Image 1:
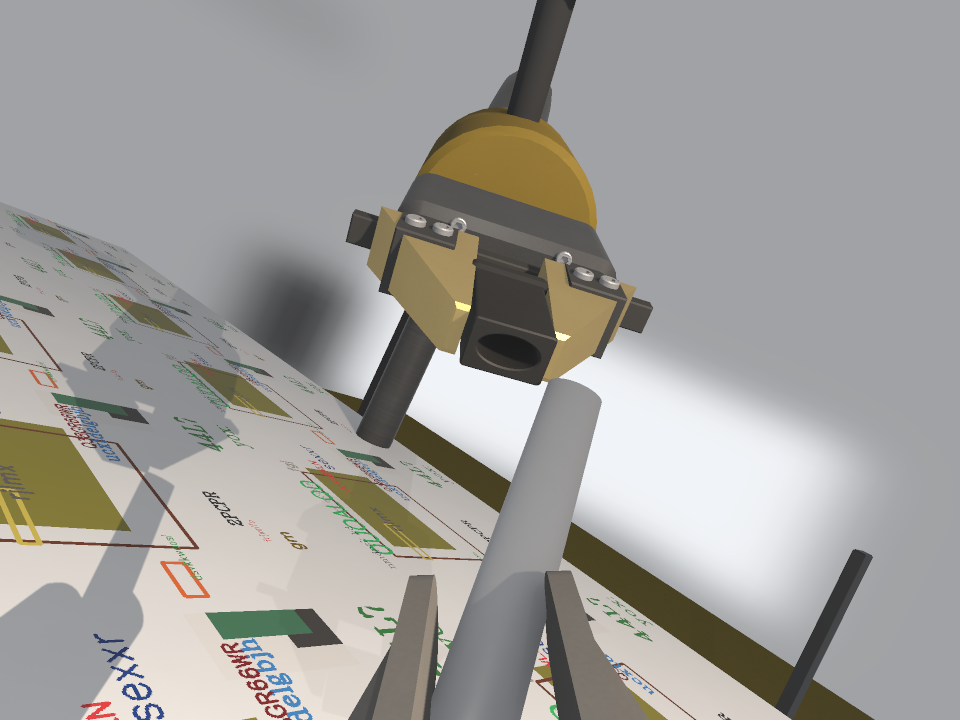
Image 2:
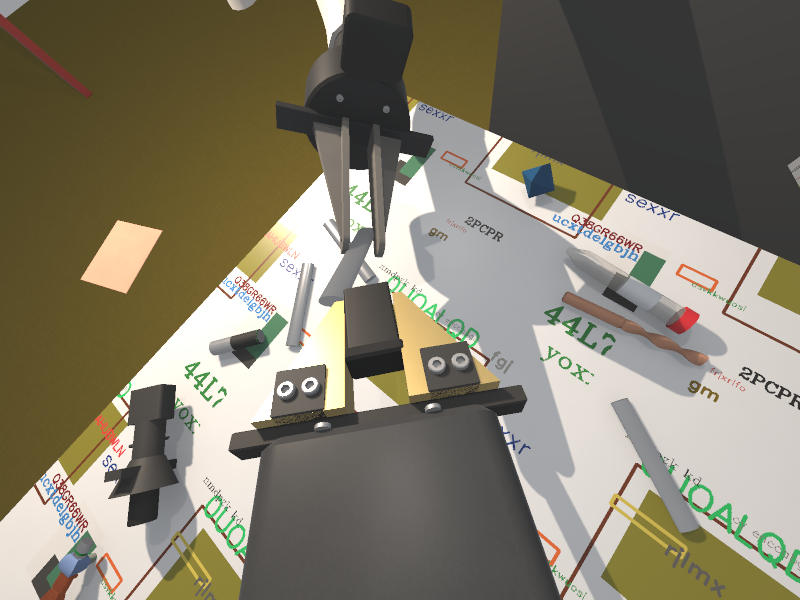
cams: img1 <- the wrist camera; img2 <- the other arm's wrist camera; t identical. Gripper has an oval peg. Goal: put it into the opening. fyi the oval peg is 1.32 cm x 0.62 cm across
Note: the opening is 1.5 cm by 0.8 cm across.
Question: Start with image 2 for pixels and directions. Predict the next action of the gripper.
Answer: Tilt the oval peg's rear end 16° left and 13° towards the camera, pivoting on its tip. Move the oval peg 17 mm right and 6 mm towards the camera. Then guide it straight in.
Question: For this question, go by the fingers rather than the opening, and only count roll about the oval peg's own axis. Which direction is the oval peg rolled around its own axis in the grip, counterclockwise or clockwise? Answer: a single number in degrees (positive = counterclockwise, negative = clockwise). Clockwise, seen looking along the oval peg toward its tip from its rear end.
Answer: -18
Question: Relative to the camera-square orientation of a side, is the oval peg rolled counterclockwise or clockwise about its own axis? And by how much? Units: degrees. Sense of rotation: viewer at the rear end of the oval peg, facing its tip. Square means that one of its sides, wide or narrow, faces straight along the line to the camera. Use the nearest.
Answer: clockwise, 33°
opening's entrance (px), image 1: [508, 352]
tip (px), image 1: [574, 392]
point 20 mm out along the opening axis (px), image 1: [513, 396]
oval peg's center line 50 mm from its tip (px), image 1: [520, 567]
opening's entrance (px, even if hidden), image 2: [367, 294]
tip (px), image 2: [331, 301]
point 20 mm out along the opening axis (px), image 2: [363, 266]
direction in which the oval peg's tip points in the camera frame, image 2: [-0.10, 0.54, -0.83]
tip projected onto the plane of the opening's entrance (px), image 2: [331, 306]
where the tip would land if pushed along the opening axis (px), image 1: [572, 385]
